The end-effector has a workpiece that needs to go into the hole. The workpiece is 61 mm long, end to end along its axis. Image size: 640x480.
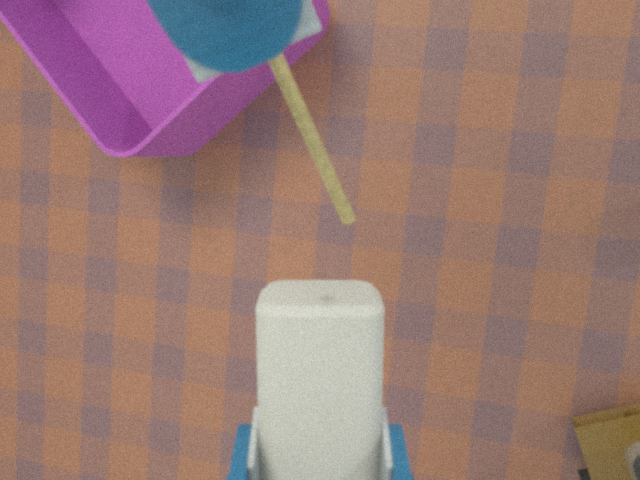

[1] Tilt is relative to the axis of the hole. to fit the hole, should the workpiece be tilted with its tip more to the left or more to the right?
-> left
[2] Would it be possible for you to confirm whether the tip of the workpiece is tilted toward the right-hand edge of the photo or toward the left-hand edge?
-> It is tilted toward the right-hand edge.
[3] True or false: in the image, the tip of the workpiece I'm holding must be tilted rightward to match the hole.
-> False
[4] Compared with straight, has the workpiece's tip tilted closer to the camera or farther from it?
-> Farther from the camera.
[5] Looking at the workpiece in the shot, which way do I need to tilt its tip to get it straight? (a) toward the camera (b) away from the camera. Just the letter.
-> a
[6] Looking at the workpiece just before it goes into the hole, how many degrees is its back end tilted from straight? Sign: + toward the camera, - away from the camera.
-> +23°
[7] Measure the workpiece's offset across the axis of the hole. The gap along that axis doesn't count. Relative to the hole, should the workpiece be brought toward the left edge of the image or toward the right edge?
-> It should be brought toward the left edge.
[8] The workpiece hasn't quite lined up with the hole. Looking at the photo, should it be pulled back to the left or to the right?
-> It should be pulled back to the left.
